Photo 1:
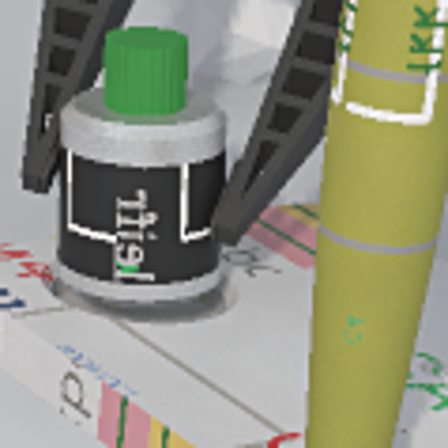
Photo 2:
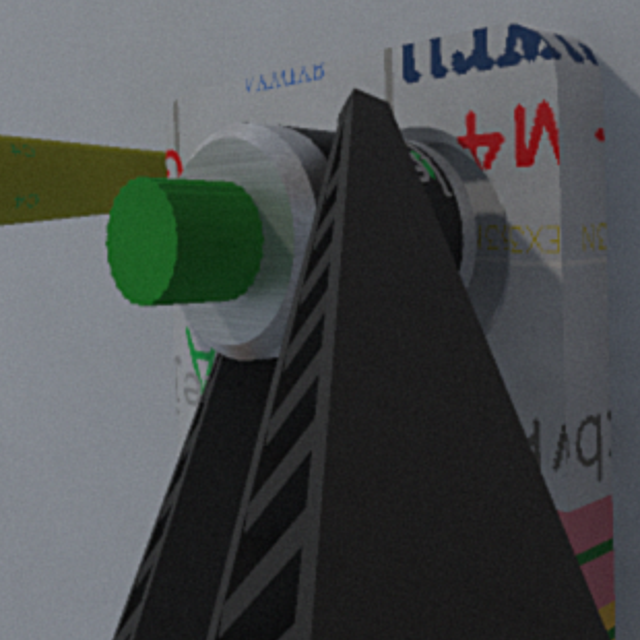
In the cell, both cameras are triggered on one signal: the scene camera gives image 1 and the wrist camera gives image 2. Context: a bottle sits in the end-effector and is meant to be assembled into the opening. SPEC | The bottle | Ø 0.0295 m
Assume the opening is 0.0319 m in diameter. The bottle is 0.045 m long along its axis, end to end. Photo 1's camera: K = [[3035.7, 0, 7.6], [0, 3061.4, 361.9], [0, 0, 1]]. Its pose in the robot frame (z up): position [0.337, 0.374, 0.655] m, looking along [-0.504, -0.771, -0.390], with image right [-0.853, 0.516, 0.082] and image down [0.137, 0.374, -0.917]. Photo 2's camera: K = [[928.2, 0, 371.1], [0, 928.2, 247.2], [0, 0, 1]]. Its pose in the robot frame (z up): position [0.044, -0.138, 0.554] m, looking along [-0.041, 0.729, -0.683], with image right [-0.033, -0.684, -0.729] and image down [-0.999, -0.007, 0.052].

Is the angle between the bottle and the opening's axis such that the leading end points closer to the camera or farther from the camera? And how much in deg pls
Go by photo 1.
closer, 1°

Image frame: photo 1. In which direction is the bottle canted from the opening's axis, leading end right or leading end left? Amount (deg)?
right, 4°

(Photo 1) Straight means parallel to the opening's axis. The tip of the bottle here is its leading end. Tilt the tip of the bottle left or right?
Left

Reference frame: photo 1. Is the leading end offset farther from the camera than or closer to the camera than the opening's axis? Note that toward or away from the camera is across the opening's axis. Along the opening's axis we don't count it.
closer

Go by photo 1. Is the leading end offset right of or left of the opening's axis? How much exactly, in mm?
0 mm
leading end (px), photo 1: (138, 282)
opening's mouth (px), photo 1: (140, 285)
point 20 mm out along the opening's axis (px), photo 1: (151, 180)
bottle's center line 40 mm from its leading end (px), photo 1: (145, 66)
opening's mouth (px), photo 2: (415, 248)
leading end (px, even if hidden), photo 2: (405, 240)
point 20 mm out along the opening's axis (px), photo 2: (311, 255)
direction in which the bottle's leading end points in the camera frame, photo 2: [0.69, -0.01, 0.72]
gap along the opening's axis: 1 mm
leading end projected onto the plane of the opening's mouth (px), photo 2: (410, 240)
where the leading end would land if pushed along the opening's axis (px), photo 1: (137, 288)

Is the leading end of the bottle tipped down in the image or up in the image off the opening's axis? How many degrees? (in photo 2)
down, 2°

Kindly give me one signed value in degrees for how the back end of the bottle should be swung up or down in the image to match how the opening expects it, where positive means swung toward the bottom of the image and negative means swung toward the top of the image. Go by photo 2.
+2°
